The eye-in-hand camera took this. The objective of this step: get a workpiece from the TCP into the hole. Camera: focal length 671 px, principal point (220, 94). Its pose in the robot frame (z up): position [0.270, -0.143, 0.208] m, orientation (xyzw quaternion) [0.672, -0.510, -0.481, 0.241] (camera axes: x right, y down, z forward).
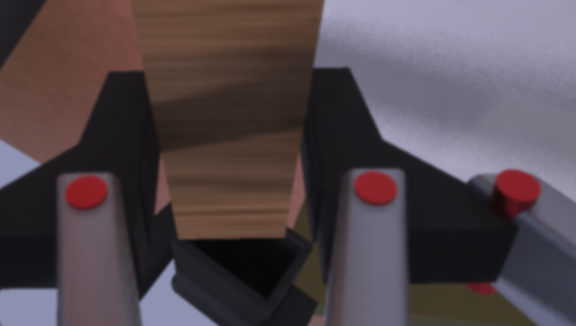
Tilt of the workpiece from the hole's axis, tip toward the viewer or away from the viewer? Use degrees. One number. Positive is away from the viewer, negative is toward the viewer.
-3.5
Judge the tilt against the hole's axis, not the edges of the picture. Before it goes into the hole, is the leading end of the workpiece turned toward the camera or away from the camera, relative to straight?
toward
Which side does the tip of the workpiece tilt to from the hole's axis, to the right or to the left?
right
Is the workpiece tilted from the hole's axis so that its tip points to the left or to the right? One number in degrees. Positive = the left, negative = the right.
-3.4
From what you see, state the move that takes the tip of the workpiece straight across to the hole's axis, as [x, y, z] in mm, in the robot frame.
[0.0, -3.0, -0.8]
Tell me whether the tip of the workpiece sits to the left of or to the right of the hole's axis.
left
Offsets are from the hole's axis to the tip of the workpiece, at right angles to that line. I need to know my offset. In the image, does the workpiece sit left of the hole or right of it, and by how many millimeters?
Left of it, 3.1 mm
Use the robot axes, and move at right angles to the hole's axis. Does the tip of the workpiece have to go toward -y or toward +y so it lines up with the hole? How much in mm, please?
3.0 mm -y
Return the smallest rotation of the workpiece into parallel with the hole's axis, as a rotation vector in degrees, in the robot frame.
[0, -3, -4]
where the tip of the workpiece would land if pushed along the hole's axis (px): (227, 239)
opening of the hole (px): (241, 241)
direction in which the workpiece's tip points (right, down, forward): [0.02, 0.54, 0.84]
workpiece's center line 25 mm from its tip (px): (230, 148)
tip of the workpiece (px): (231, 211)
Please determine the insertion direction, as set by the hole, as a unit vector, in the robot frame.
[-1.00, 0.00, 0.03]
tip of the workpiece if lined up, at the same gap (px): (247, 213)
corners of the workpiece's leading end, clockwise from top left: (180, 185), (281, 184), (284, 237), (178, 238)
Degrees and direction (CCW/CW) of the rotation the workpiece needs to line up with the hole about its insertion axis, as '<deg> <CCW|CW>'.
36.6 CW
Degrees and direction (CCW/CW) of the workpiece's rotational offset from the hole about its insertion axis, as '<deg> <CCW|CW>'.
36.6 CCW
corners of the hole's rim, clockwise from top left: (218, 188), (302, 247), (267, 299), (181, 235)
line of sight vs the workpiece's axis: 22.5°
